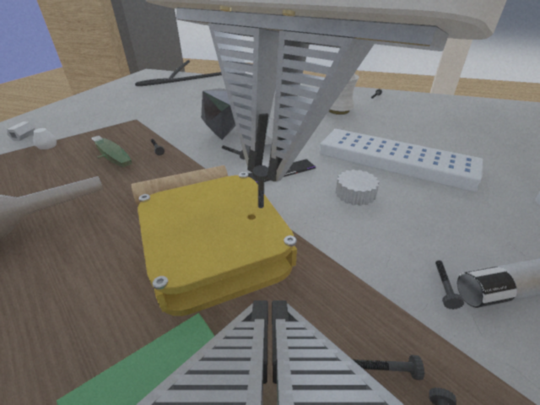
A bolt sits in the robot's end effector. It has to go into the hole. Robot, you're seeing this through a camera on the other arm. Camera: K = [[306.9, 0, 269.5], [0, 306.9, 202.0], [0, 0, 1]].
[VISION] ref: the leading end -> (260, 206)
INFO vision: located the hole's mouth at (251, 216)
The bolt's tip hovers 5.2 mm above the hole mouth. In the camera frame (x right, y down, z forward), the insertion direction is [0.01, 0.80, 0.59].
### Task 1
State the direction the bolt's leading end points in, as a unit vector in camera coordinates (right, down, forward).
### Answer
[-0.04, 0.68, 0.74]
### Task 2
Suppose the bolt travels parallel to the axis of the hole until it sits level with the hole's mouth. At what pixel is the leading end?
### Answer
(261, 212)
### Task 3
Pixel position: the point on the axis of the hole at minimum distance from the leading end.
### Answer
(251, 209)
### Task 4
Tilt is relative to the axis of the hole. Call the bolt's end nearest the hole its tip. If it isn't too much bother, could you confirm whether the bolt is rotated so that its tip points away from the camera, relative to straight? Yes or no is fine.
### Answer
Yes
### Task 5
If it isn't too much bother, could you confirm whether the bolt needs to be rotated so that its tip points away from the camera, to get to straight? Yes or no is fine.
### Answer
No
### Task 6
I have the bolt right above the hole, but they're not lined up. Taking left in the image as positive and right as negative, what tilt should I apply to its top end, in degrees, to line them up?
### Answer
2°
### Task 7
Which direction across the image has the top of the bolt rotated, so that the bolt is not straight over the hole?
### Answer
Right
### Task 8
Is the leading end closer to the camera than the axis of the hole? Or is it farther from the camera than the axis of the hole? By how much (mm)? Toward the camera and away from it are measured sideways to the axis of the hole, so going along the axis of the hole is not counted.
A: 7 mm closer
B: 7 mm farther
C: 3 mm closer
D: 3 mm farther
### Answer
D
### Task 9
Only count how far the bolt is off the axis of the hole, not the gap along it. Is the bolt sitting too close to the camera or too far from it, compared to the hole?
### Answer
Too far
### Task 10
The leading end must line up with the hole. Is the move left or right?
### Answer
Left
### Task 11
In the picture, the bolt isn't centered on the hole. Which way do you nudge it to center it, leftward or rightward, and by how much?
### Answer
Leftward, 6 mm
